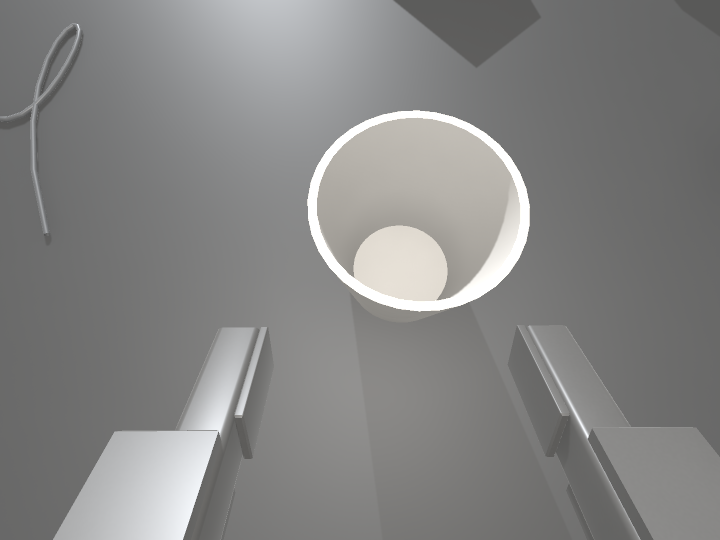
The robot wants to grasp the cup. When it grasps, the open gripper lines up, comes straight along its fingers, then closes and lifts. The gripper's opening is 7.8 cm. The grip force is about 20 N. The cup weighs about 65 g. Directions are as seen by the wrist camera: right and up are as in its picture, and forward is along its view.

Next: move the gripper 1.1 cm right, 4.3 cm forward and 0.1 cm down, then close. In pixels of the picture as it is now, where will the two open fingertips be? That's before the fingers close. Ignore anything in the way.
(317, 330) and (501, 328)

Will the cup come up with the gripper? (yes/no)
no
